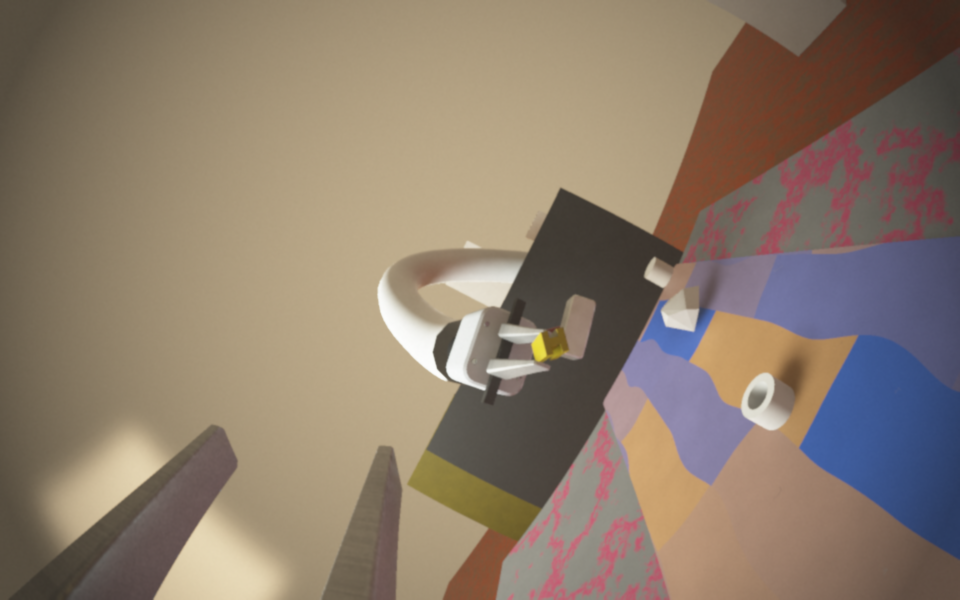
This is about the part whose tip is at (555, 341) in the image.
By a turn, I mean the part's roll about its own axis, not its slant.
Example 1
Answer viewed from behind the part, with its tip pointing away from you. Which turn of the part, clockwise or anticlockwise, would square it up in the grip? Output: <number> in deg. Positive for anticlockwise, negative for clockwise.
31

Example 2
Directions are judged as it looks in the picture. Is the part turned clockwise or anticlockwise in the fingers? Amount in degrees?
Anticlockwise, 31 degrees

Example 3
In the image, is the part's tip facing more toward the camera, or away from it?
Toward
